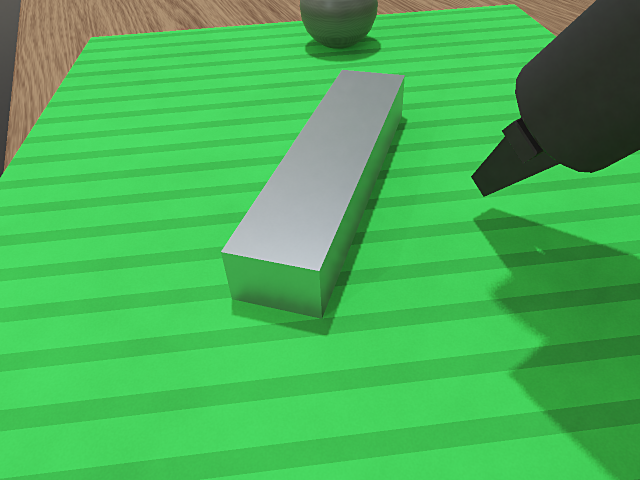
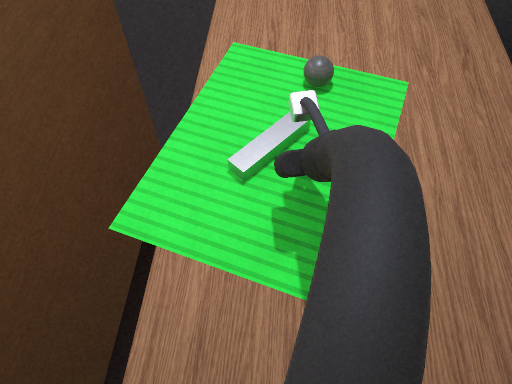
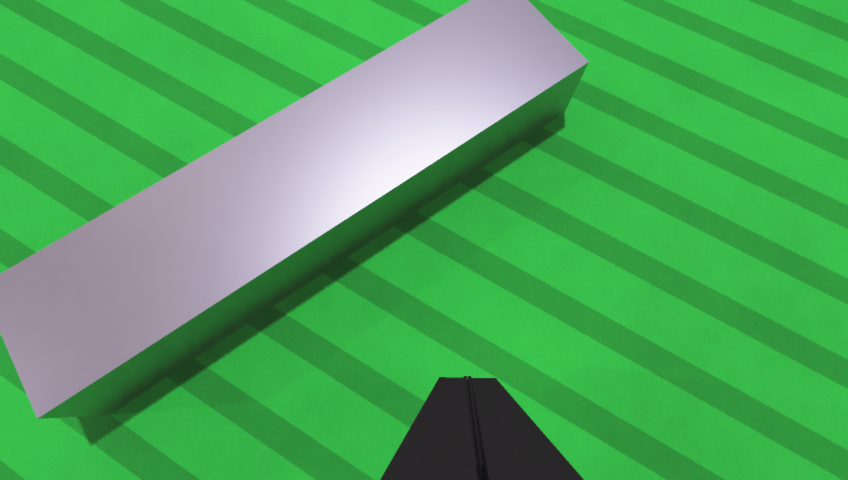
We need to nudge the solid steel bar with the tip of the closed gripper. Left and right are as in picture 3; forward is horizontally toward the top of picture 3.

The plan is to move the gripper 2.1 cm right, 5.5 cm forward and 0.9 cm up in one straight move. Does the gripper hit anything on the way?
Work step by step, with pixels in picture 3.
Path of the gripper's tip: (466, 393) to (542, 175)
Height above the table: 1.6 cm to 2.5 cm
Nothing is in the way.
Answer: No.

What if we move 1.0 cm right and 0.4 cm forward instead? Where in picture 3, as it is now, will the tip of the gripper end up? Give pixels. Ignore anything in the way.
(504, 378)

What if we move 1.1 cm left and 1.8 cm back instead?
(421, 474)
